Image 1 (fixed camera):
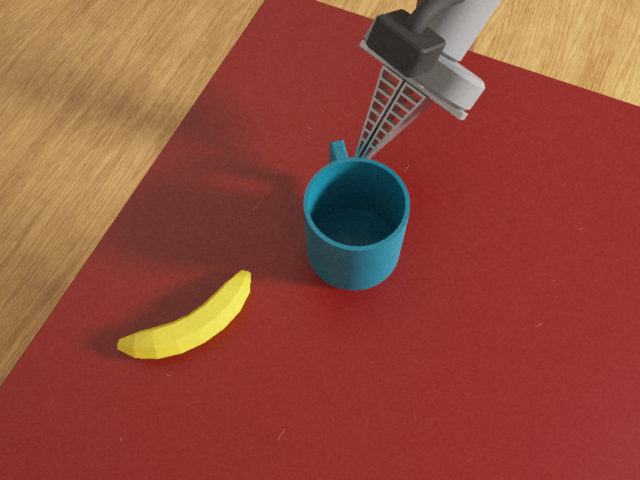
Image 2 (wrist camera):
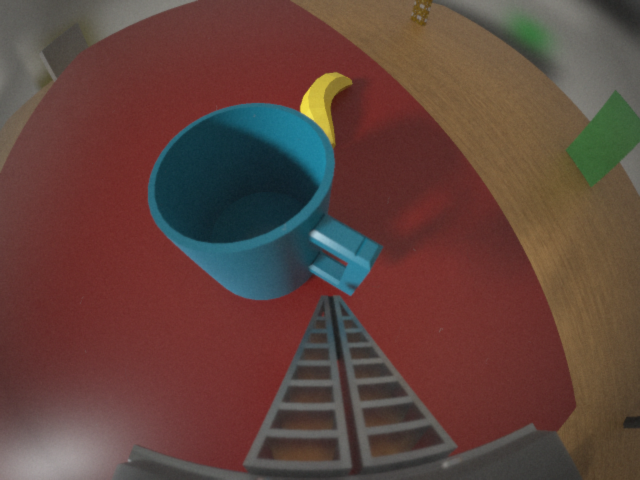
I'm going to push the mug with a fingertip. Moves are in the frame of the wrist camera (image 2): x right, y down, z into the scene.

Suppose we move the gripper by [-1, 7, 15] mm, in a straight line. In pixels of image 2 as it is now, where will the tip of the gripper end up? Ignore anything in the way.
[327, 306]

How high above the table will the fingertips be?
25 mm

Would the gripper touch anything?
No.

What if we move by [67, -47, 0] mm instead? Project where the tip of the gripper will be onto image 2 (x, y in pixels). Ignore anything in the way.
[460, 203]

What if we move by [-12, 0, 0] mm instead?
[304, 300]
